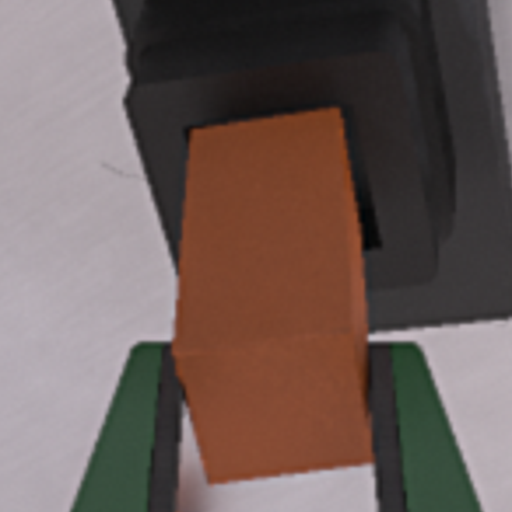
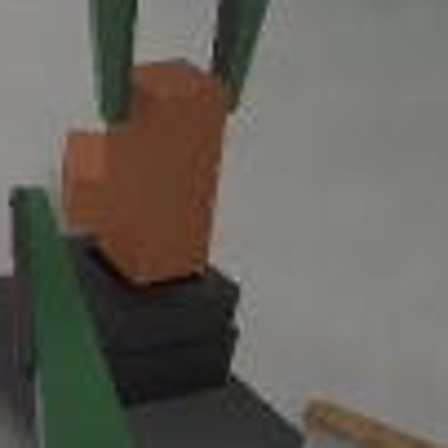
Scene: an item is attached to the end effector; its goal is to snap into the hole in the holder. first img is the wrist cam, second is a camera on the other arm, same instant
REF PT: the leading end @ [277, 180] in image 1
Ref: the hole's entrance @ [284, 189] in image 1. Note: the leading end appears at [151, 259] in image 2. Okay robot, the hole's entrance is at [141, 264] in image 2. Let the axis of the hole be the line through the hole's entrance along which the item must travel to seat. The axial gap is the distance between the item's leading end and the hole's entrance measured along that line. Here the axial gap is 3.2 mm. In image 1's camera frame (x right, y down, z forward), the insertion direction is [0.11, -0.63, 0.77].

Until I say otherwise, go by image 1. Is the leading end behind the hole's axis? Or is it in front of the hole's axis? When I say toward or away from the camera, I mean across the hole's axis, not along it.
in front
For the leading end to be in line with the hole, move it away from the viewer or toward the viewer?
away
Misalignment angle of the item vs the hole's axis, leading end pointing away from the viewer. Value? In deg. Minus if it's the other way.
2.3
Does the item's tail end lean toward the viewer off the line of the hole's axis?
yes
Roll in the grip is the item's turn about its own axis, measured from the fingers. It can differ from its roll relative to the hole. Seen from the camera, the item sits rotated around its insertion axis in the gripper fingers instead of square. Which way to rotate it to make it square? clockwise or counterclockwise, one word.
clockwise
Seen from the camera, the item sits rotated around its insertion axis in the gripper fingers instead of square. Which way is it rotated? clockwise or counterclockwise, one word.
counterclockwise
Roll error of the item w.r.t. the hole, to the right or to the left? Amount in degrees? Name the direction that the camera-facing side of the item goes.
right, 2.4°
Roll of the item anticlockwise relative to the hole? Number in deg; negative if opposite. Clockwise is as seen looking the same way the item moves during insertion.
-2.4
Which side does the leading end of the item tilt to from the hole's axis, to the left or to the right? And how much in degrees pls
left, 6.1°
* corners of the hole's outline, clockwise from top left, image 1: [182, 127], [352, 103], [383, 248], [222, 267]
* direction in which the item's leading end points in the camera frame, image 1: [0.00, -0.62, 0.79]
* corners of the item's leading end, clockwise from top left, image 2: [100, 249], [163, 236], [203, 270], [137, 285]
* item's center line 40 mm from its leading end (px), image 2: [166, 105]
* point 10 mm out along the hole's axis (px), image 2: [149, 228]
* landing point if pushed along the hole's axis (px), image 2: [148, 271]
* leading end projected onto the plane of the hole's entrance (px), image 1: [280, 167]
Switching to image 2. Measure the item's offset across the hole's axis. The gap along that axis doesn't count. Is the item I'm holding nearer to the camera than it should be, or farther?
It's nearer than it should be.
